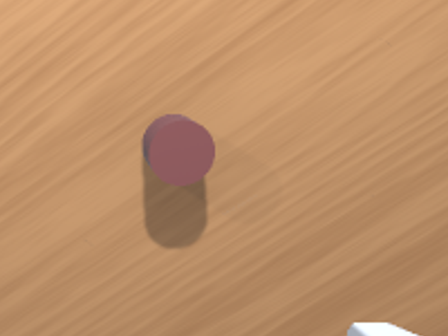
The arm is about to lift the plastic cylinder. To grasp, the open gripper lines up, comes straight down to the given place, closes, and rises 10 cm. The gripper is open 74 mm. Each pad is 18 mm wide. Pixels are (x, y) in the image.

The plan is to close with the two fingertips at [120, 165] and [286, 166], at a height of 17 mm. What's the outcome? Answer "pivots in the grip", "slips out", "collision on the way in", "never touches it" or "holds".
holds
